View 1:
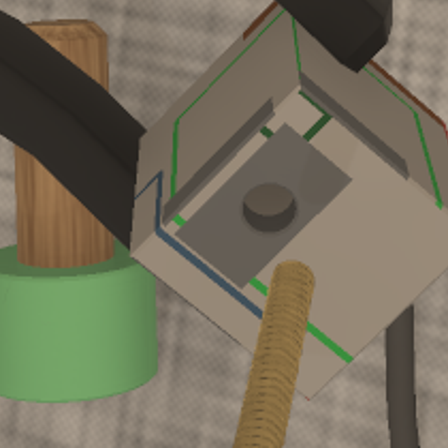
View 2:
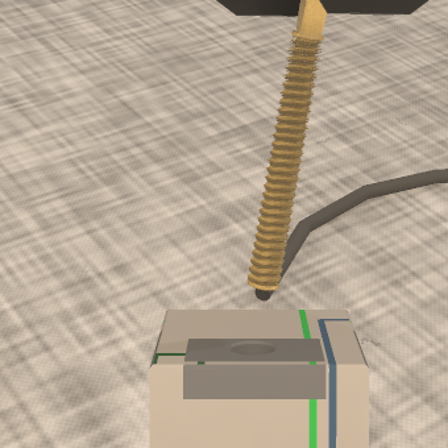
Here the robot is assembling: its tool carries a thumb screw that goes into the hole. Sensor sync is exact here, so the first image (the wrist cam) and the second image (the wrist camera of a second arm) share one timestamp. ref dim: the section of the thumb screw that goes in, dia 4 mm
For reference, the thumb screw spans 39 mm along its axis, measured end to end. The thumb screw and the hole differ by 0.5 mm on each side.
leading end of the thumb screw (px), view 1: (293, 277)
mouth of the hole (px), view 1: (269, 210)
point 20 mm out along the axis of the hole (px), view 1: (277, 328)
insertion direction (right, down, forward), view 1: [-0.01, -0.26, 0.96]
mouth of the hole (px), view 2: (252, 347)
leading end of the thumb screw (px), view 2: (262, 285)
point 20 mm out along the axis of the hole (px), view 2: (253, 171)
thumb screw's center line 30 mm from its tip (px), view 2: (308, 33)
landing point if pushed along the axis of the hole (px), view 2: (262, 338)
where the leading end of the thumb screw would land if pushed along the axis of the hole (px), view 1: (290, 243)
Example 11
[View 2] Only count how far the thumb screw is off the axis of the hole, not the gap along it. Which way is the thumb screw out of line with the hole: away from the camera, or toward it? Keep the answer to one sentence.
It is out of line away from the camera.
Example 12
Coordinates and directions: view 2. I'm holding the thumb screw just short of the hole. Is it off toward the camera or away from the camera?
It's off away from the camera.
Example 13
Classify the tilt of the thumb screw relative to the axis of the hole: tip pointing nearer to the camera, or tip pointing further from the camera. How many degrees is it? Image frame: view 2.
further, 4°
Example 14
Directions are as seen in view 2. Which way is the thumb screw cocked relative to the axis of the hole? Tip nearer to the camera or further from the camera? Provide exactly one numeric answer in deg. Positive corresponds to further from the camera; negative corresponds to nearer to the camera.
+4
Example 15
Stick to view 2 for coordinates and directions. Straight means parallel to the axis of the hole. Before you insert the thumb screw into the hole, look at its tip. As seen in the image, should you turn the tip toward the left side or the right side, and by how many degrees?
The right side, 10 degrees
